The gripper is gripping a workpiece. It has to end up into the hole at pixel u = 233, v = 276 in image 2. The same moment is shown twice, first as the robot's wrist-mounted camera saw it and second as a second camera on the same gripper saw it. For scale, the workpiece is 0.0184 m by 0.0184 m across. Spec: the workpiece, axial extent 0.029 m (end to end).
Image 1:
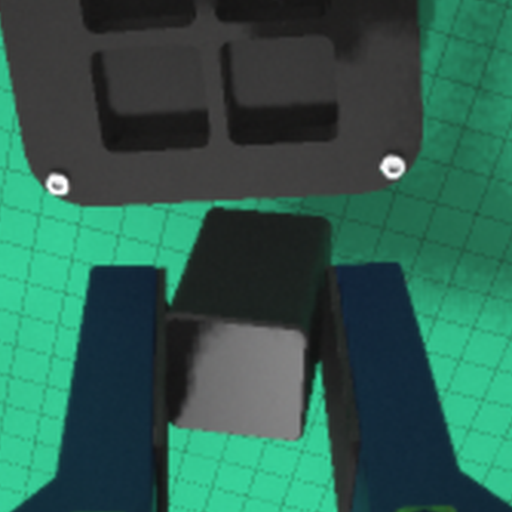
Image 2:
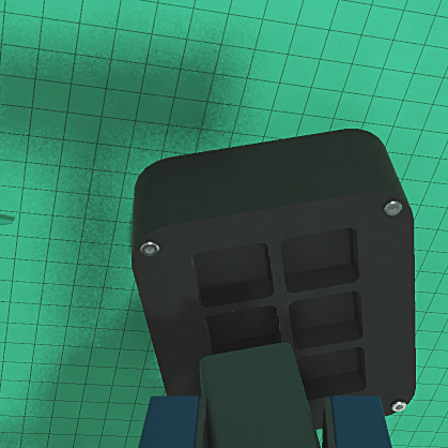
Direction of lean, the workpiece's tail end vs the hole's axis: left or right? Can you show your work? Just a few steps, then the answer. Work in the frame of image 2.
Leading end at [246, 378]
10 mm back along its center line: [255, 423]
If it were straight, that would be at [251, 424]
The difference has a component of 4.6 px right
At about 5.32 px/mm, that's 4.6 / 5.32 = 0.9 mm
Its tail end leans asin(0.9 / 10) = 5° that way, so its leading end points left
=> Right
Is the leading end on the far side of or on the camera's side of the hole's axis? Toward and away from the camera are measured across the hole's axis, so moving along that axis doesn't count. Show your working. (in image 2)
Image 2: leading end at [246, 378], hole at [233, 276]
Image 1: leading end at [267, 265], hole at [280, 91]
Let g be the gap along the axis, d the offset away from image 2's camera, and s the offset to the right in image 2
s ≈ 0.3 mm
In image 2 it looks 19.7 mm out along the axis: 0.73 g + 0.68 d = 19.7
In image 1 it looks 25.1 mm out along the axis: 0.38 g - 0.91 d + 0.14 s = 25.1
Solving: g = 37.9 mm, d = -11.7 mm
=> Camera's side
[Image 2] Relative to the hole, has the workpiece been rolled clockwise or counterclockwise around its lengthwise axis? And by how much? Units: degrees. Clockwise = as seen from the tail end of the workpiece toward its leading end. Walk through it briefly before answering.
Across its leading end, its midline runs from [203, 386] to [288, 370]
Matched to the hole, that would run from [203, 389] to [288, 367]
So it's rolled about 6° clockwise
=> Clockwise, 6°
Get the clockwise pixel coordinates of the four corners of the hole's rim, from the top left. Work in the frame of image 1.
[217, 41], [332, 34], [340, 140], [229, 146]
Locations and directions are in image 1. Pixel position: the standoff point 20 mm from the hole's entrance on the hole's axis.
[273, 141]
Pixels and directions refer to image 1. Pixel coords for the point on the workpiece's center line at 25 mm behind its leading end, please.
[239, 364]
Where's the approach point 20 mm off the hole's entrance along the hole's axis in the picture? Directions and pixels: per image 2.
[240, 342]
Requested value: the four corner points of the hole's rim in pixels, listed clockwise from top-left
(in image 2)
[189, 254], [267, 241], [275, 296], [201, 308]
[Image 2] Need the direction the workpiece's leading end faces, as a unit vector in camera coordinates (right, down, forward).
[-0.21, -0.46, 0.86]
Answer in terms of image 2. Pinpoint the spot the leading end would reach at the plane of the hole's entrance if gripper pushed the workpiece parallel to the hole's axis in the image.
[230, 242]
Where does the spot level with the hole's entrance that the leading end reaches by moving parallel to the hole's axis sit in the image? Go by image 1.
[281, 153]
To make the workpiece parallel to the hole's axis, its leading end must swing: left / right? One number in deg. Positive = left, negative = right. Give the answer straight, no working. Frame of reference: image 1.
5
